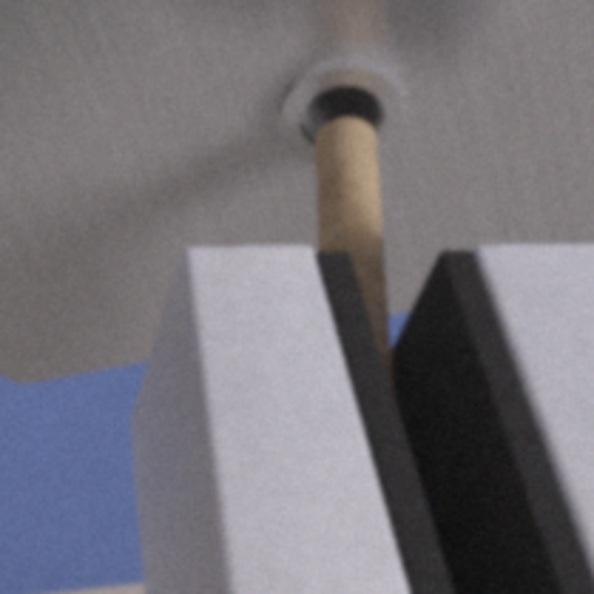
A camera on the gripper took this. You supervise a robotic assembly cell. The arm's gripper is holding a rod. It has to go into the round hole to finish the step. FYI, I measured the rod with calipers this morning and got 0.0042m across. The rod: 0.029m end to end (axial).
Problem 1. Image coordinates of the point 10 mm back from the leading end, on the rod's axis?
[350, 234]
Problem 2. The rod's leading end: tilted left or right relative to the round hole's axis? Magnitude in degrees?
1.1° left
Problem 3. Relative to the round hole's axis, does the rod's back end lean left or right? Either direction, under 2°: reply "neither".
neither
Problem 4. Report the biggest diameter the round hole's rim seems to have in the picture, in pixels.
78
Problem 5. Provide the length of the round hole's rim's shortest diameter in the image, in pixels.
59
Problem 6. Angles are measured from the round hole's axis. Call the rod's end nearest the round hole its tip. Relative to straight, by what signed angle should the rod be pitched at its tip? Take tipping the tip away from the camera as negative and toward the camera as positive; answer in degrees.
-2.3°
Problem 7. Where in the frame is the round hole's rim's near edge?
[341, 88]
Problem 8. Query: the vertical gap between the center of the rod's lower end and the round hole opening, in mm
2
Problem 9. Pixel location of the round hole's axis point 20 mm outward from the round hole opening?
[345, 304]
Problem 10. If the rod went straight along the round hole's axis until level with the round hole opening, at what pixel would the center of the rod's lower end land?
[344, 125]
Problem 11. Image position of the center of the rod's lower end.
[345, 141]
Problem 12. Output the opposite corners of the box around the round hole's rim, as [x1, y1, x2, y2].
[303, 88, 380, 148]
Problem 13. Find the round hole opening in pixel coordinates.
[341, 119]
